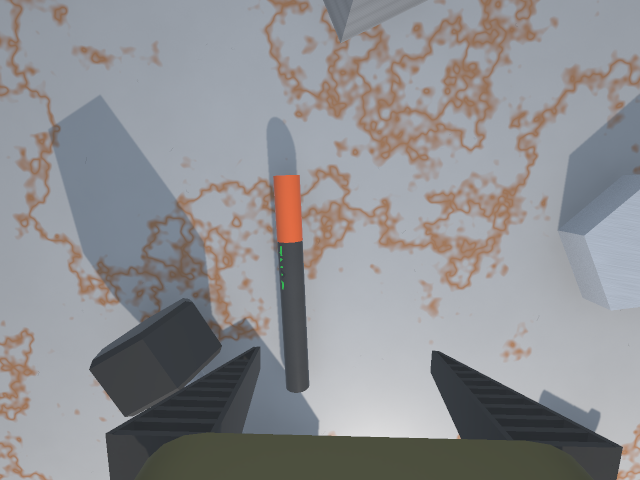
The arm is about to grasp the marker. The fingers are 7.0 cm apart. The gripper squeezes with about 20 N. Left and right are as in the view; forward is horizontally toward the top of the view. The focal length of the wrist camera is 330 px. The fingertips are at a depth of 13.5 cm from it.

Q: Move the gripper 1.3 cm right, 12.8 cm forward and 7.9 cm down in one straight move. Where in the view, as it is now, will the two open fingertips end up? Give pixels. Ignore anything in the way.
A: [301, 82] and [422, 84]

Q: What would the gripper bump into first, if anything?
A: Nothing
